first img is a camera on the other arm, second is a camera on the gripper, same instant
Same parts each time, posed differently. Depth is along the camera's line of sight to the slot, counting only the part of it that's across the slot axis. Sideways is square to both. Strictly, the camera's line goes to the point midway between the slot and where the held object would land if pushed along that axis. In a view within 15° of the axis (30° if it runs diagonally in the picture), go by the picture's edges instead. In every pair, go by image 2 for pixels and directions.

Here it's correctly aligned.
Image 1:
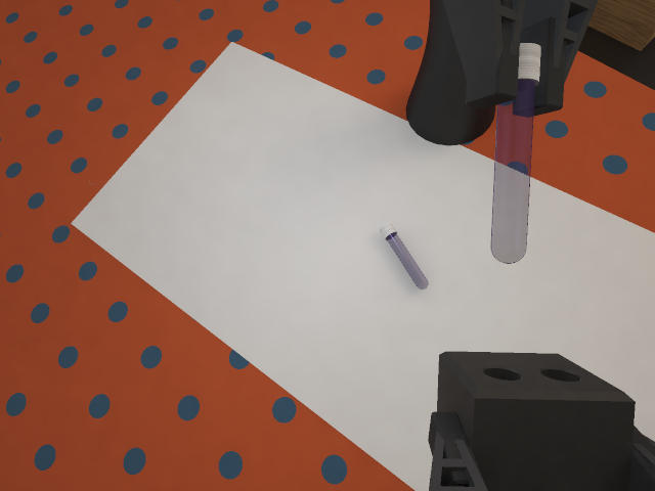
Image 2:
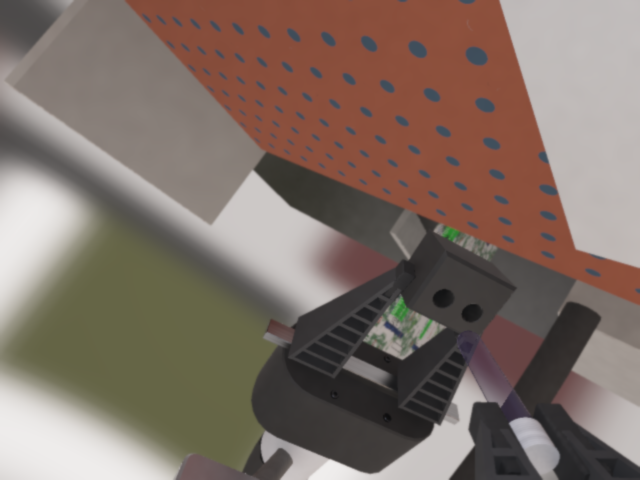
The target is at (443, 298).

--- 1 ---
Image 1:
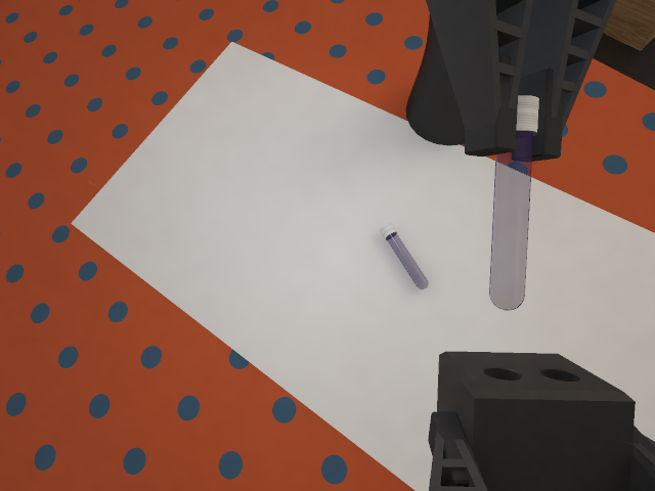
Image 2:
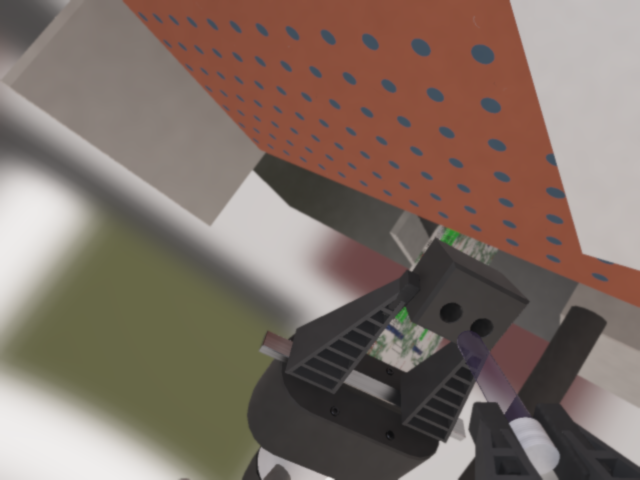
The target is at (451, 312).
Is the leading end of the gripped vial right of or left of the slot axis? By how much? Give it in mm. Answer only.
right, 0.2 mm
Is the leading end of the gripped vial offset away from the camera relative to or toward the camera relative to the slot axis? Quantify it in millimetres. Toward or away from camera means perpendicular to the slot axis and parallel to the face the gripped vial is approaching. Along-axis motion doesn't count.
away, 0.2 mm
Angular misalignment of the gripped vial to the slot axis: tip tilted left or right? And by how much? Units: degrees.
0°
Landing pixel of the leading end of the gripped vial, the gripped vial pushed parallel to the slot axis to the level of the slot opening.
(451, 312)
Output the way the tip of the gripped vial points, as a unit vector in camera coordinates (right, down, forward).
[0.01, -0.34, 0.94]

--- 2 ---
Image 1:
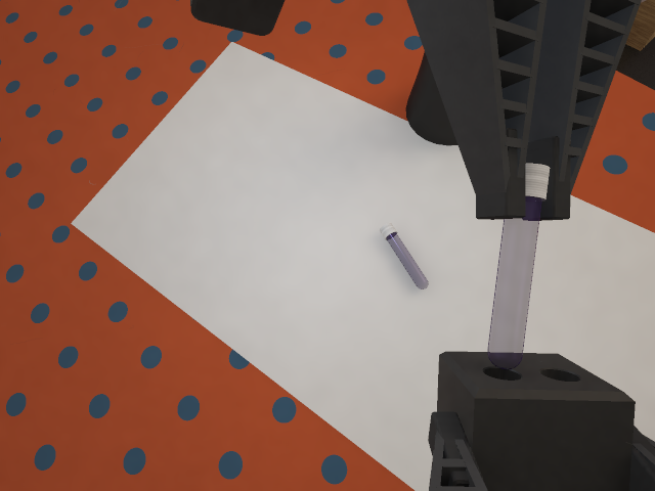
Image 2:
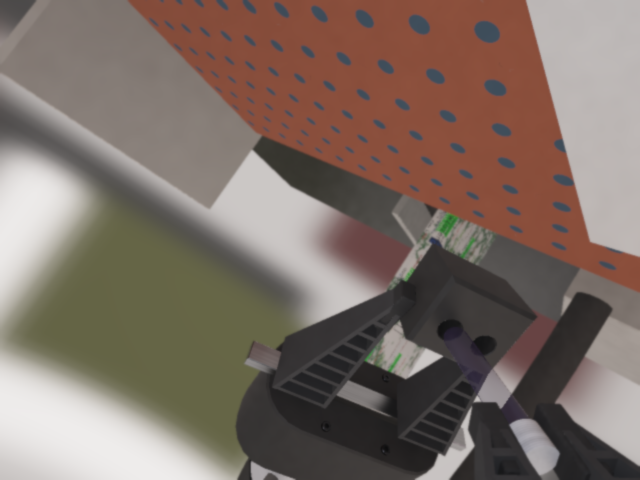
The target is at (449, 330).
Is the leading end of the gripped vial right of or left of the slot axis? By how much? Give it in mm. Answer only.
right, 0.2 mm
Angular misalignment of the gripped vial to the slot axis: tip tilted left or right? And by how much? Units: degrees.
left, 6°
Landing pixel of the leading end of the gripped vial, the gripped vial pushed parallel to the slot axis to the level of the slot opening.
(450, 330)
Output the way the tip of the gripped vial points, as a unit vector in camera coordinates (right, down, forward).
[-0.10, -0.38, 0.92]

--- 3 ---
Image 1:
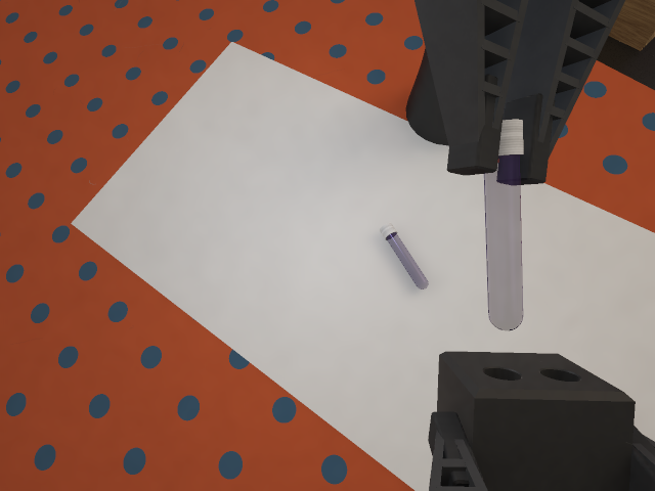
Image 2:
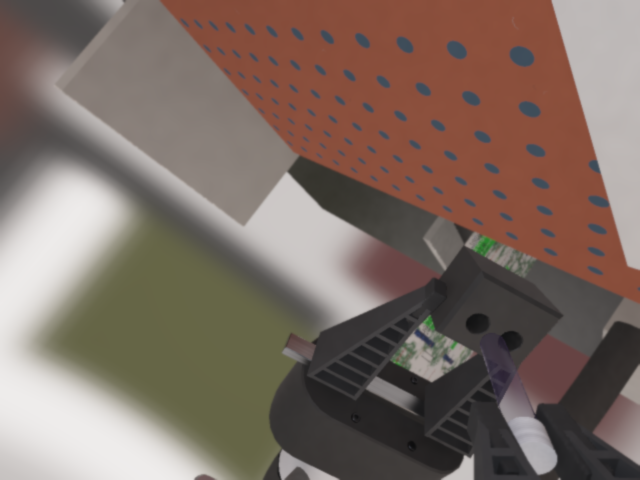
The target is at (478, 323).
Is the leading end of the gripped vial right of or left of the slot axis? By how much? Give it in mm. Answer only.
right, 1.5 mm
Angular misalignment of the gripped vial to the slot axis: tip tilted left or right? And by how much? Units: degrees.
right, 5°
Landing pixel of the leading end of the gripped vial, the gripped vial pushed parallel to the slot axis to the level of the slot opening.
(481, 322)
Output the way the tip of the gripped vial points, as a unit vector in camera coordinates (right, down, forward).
[0.20, -0.32, 0.93]

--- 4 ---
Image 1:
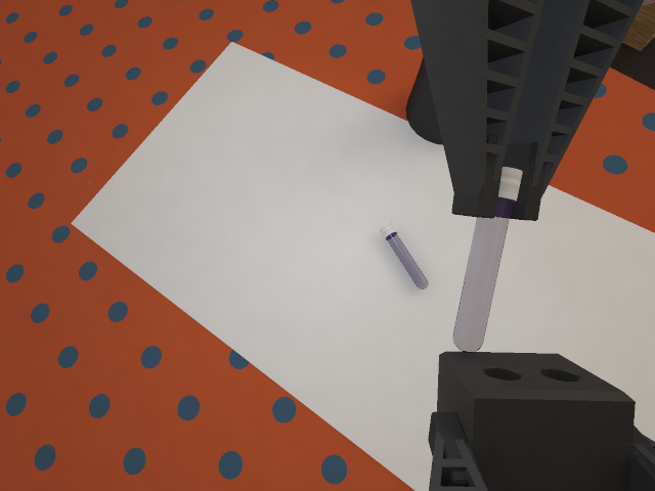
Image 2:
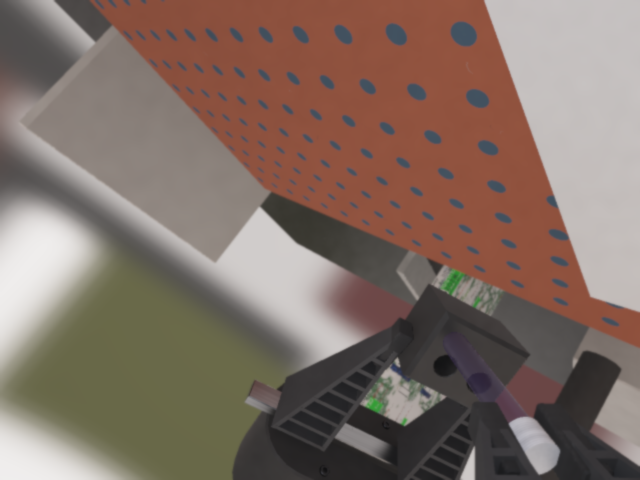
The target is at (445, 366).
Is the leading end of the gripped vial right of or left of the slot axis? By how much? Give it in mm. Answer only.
right, 6.8 mm
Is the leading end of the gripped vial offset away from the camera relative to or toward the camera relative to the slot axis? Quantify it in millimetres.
toward, 11.6 mm
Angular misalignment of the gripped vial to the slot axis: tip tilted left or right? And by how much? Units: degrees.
left, 4°
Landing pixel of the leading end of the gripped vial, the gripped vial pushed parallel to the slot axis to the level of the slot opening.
(449, 335)
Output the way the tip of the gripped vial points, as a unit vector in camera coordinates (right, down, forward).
[-0.10, -0.33, 0.94]

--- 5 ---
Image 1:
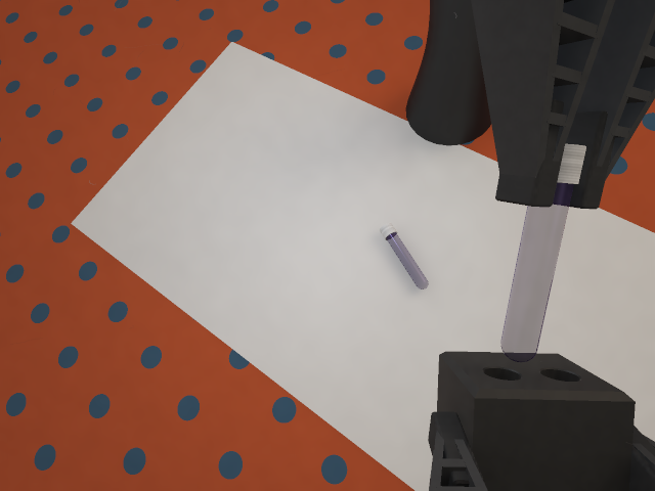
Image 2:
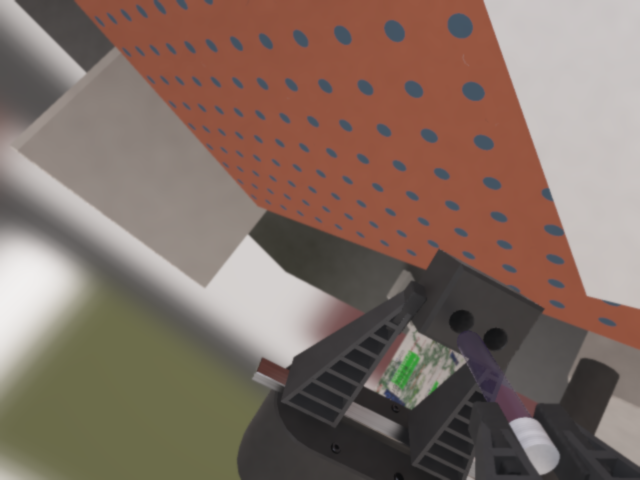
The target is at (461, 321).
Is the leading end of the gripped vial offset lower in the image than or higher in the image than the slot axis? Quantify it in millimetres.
lower, 3.9 mm
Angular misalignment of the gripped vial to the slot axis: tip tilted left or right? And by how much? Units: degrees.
right, 1°
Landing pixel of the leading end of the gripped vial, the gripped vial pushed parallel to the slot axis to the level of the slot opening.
(461, 331)
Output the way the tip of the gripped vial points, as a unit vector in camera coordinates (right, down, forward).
[0.01, -0.34, 0.94]
